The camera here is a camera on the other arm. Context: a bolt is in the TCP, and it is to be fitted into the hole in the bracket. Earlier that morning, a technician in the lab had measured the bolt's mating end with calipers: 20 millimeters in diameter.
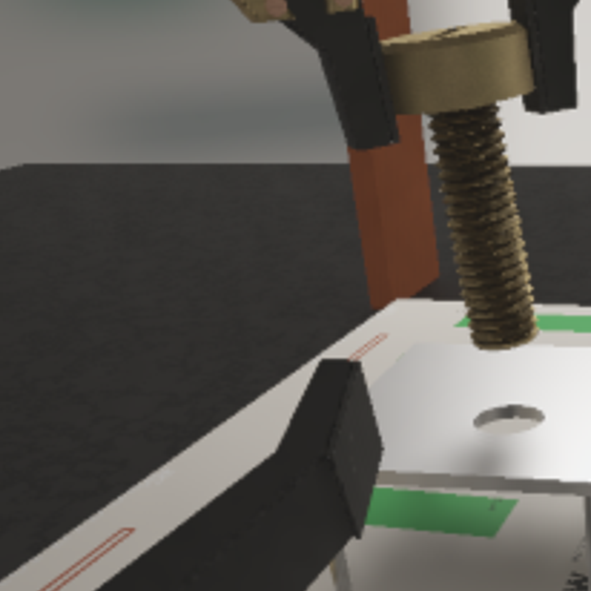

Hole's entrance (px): (509, 419)
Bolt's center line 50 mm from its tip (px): (472, 160)
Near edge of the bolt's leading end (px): (506, 349)
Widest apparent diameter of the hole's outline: 72 px
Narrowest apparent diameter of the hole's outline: 29 px
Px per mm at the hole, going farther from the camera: 1.4

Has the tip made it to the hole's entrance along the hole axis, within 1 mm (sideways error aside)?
No
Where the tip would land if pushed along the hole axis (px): (511, 408)
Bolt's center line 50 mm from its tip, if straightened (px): (489, 158)
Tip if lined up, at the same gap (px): (502, 347)

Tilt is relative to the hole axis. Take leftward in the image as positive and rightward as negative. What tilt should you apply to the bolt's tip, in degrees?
5°

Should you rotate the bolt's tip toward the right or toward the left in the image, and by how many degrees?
Toward the left, 5°

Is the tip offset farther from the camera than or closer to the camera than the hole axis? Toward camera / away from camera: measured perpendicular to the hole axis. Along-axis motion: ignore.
Farther

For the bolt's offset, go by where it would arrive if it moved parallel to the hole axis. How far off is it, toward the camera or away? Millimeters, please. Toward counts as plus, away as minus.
-7.3 mm
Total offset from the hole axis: 7.3 mm
